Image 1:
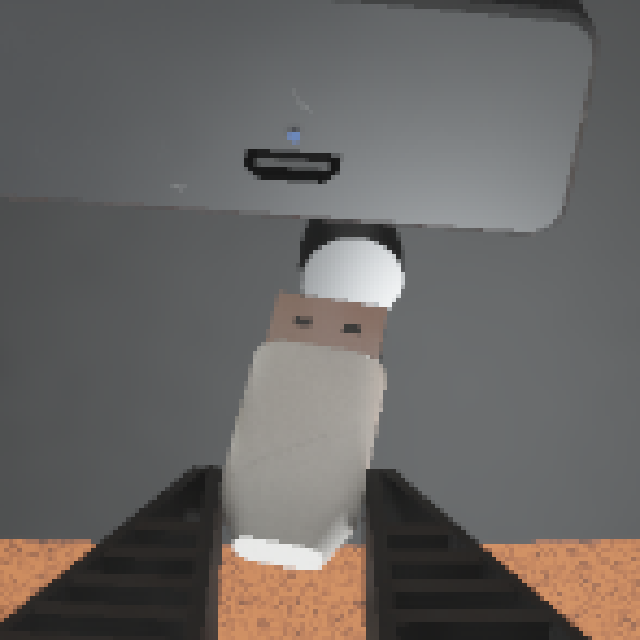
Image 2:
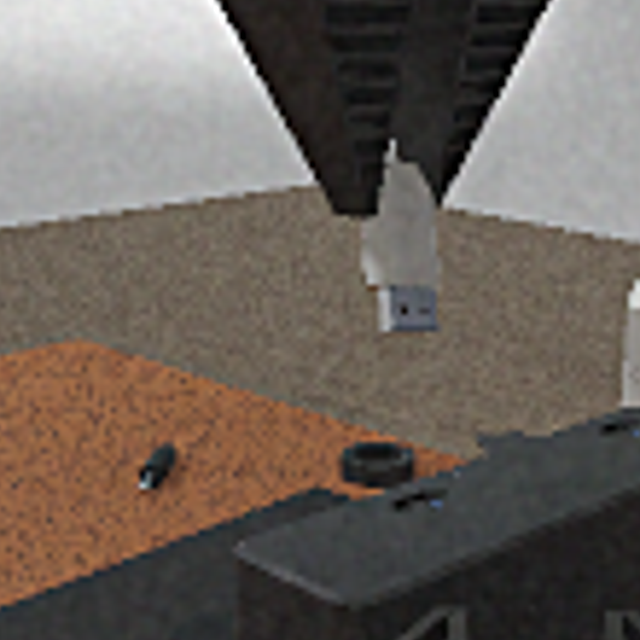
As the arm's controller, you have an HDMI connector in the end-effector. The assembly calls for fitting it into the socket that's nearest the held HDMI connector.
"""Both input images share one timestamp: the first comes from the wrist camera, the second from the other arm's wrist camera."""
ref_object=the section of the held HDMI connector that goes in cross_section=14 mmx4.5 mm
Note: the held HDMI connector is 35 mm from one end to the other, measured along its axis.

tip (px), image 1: [333, 308]
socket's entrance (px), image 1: [292, 166]
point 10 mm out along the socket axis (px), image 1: [291, 199]
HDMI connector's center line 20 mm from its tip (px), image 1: [303, 443]
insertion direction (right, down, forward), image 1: [0.02, -0.53, 0.85]
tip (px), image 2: [407, 332]
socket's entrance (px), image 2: [418, 499]
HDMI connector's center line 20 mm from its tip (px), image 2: [399, 235]
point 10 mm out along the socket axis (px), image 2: [419, 455]
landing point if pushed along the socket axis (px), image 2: [403, 508]
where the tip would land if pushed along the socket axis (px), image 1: [329, 161]
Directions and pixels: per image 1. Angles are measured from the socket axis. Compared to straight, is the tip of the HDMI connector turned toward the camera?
Yes
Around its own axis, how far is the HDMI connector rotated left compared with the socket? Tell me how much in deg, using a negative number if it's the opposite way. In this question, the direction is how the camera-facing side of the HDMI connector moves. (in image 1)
4
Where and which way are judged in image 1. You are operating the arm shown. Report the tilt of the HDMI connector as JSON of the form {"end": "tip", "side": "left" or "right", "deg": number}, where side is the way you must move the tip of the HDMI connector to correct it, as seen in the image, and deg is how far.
{"end": "tip", "side": "left", "deg": 11}
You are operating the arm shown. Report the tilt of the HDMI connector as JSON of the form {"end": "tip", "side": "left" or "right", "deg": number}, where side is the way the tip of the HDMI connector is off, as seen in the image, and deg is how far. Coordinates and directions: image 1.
{"end": "tip", "side": "right", "deg": 11}
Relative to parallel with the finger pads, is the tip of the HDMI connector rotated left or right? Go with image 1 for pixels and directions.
right
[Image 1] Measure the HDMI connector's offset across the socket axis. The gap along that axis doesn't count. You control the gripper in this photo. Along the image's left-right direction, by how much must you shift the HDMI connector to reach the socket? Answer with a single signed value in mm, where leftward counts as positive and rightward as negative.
+6 mm
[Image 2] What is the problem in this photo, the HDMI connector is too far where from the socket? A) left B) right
A
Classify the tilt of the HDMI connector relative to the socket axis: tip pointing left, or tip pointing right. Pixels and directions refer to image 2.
right
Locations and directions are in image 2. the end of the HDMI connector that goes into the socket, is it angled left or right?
right
